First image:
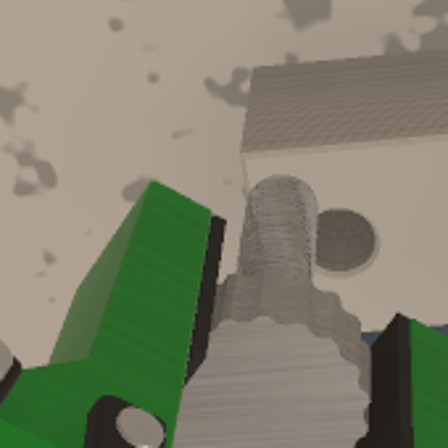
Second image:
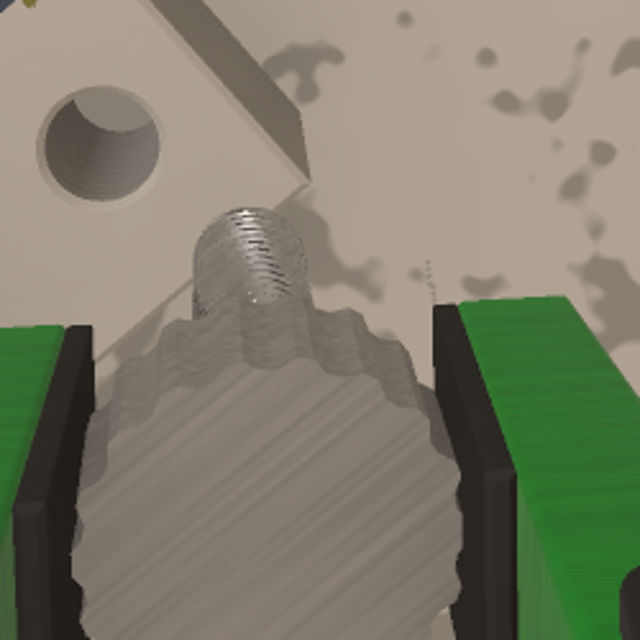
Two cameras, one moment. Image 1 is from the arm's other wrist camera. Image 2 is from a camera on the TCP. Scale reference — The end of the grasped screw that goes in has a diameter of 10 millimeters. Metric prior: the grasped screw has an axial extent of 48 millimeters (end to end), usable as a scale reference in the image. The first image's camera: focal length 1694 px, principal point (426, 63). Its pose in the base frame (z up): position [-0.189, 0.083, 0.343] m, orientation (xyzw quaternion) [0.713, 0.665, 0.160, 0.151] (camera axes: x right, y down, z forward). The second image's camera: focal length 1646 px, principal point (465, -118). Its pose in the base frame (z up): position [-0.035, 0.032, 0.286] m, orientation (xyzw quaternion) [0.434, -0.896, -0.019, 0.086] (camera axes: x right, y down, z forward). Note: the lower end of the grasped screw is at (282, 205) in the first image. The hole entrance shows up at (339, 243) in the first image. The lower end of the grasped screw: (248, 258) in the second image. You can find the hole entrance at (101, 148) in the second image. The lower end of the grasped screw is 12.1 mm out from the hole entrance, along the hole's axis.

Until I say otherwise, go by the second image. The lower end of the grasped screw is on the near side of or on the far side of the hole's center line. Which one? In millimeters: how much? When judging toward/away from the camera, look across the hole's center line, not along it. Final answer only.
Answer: far side, 5.2 mm
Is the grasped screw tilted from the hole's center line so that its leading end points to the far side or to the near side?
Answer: near side
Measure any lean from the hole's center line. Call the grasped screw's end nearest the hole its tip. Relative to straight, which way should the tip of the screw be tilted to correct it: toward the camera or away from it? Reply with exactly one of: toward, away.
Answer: away
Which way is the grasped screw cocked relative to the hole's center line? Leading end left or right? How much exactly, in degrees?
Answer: left, 1°
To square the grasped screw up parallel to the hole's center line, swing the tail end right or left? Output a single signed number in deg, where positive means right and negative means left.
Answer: -1
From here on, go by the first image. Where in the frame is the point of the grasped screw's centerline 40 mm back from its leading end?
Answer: (264, 370)
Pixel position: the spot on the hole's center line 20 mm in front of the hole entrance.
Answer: (336, 320)
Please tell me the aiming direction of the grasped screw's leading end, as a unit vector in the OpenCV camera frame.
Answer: [-0.03, -0.39, 0.92]
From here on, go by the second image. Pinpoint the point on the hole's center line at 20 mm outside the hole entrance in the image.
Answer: (82, 214)
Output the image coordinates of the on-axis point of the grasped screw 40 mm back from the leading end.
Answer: (267, 483)
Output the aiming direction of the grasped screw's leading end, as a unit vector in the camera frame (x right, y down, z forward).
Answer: [-0.16, -0.14, 0.98]
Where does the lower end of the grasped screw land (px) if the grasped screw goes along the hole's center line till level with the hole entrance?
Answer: (247, 215)
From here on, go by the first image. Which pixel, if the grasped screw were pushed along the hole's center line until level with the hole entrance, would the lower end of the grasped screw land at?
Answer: (286, 162)
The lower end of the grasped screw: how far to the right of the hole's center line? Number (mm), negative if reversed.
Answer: -8.3
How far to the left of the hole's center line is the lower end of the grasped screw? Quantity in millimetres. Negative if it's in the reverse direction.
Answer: +8.3
